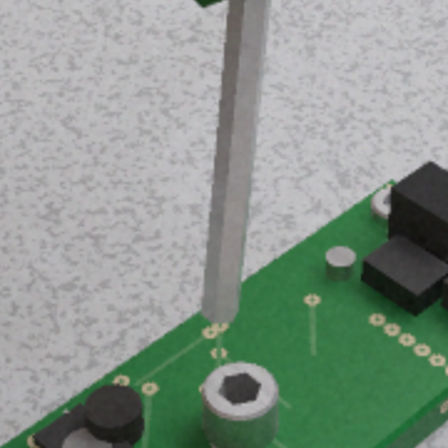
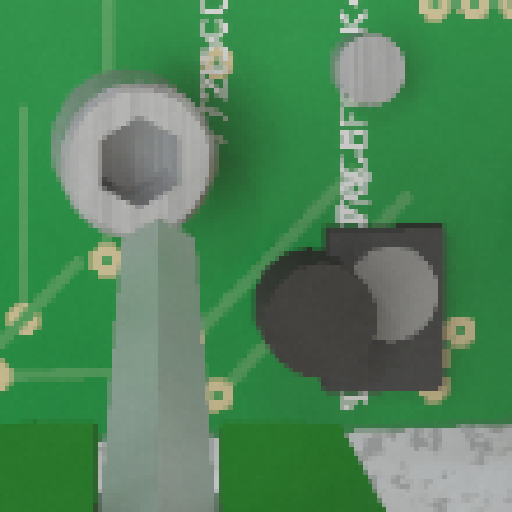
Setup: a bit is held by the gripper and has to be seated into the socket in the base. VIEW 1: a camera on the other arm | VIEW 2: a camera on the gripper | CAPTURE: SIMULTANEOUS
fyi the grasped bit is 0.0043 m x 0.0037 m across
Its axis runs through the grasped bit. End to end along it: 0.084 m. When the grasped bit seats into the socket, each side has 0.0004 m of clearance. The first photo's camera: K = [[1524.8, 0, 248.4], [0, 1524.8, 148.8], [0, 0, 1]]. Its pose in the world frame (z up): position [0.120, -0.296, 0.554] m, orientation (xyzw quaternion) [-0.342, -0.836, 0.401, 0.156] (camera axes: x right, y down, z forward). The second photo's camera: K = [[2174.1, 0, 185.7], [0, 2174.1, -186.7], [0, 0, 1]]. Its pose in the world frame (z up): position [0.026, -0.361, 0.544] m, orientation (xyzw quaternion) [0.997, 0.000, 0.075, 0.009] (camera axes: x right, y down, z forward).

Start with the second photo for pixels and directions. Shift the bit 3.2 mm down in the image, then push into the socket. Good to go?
No. That move goes the wrong way. Swing the bit's back end 8° right, pivoting on its leading end. Move the bit 3.2 mm up in the image. Then slide it straight in.
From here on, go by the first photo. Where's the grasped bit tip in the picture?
[219, 314]
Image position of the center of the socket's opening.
[239, 388]
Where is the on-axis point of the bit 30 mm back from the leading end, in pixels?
[242, 81]
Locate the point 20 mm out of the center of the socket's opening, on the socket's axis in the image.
[236, 258]
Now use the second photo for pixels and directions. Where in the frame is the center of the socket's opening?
[139, 162]
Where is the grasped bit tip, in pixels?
[158, 258]
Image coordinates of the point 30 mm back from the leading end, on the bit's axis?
[158, 438]
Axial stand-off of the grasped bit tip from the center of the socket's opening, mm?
9.4 mm
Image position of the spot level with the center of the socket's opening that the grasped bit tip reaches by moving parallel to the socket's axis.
[135, 221]
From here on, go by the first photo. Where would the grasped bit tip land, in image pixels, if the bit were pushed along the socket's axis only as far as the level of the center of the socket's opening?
[221, 372]
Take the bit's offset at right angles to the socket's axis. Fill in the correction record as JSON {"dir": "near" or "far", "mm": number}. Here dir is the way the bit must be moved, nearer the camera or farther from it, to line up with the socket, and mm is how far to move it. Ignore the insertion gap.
{"dir": "near", "mm": 2.6}
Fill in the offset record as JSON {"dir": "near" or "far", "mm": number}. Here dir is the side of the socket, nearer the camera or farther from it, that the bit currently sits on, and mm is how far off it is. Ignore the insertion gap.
{"dir": "far", "mm": 2.6}
